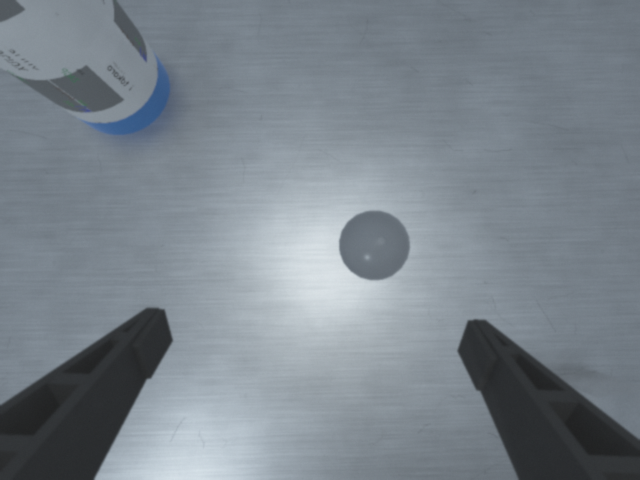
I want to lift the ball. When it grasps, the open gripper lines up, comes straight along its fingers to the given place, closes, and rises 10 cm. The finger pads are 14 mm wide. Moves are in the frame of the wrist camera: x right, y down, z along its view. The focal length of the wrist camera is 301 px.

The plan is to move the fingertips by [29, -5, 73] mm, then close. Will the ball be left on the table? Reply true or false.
true

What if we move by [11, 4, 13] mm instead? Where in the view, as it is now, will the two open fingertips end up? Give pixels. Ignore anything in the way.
[219, 324] and [475, 333]

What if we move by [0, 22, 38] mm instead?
[211, 351] and [422, 358]
